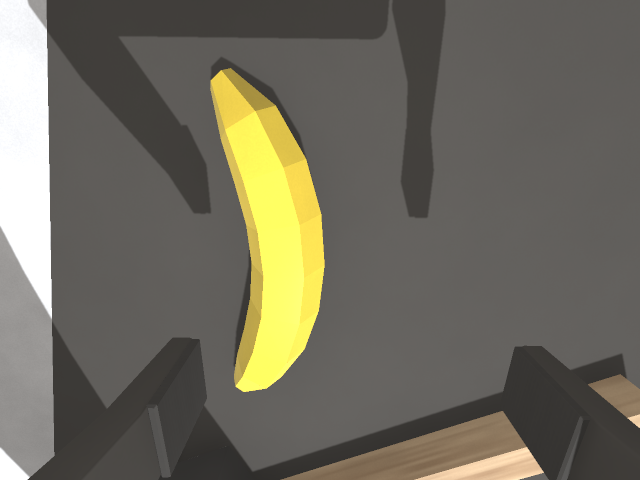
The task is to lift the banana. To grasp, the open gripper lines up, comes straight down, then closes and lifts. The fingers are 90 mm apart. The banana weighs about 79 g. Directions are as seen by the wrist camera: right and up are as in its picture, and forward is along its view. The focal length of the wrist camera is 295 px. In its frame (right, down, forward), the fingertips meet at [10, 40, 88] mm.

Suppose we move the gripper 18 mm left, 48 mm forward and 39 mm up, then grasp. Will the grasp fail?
No.

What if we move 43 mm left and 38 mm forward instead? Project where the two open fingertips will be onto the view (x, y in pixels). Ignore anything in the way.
[139, 330] and [349, 335]

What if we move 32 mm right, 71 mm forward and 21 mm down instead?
[315, 349] and [482, 353]

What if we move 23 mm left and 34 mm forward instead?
[181, 333] and [398, 338]

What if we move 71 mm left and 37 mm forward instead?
[71, 330] and [281, 335]
